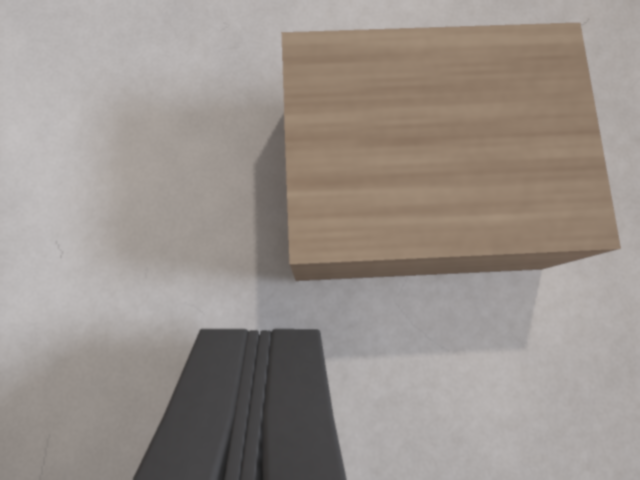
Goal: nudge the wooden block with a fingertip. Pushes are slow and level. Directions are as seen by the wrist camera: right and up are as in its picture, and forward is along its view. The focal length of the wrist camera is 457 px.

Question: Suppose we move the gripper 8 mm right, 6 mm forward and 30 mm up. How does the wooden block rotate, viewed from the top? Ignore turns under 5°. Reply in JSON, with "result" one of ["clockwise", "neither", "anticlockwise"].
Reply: {"result": "clockwise"}
